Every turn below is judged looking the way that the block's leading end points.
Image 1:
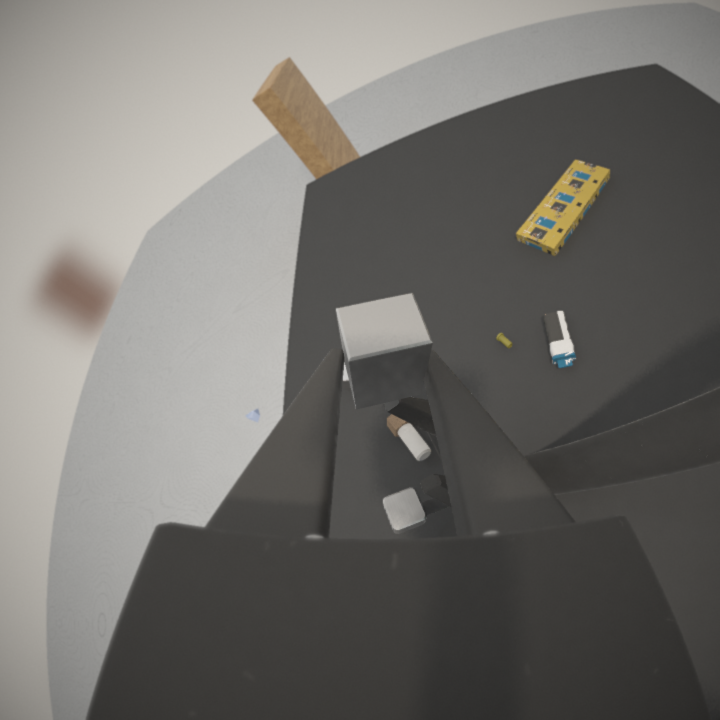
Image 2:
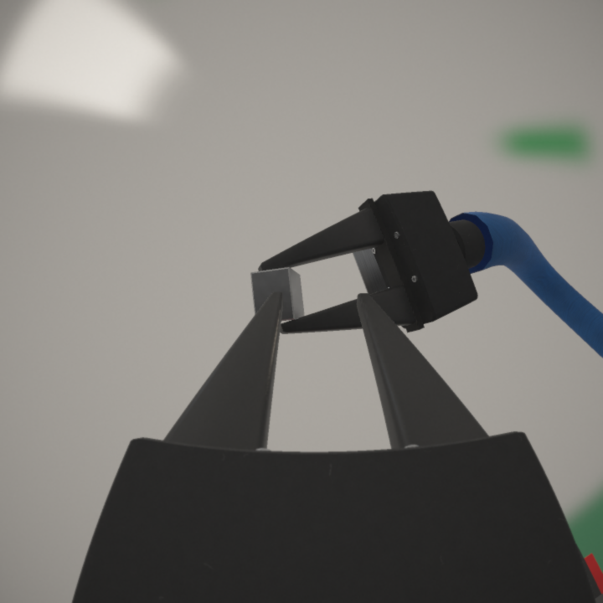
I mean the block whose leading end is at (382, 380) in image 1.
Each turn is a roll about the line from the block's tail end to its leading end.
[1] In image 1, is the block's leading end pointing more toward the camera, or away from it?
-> away
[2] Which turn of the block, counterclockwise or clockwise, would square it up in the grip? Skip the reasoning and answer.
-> clockwise
